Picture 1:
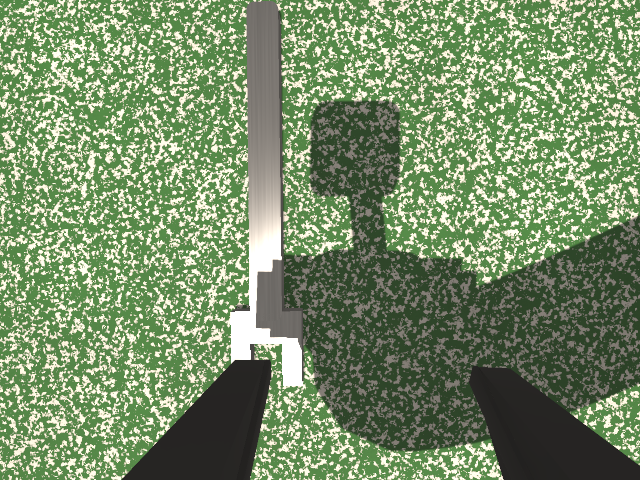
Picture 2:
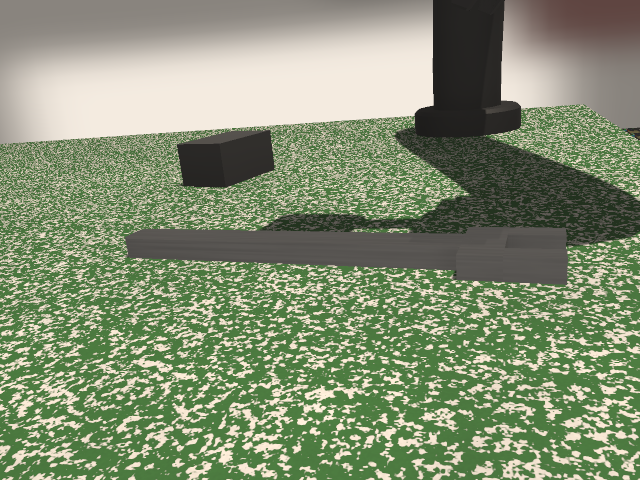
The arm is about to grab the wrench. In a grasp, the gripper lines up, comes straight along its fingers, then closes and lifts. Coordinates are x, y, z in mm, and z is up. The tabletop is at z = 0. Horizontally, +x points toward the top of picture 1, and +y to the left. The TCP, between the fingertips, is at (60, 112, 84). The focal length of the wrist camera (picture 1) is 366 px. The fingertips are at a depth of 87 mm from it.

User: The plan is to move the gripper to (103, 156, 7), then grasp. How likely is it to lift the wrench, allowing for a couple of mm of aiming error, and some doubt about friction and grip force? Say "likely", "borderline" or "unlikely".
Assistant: borderline

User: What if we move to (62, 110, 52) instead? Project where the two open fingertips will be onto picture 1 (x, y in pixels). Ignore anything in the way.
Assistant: (295, 327) and (440, 332)

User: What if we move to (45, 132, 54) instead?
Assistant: (226, 382) and (373, 387)

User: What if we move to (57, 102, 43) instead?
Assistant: (319, 336) and (455, 340)
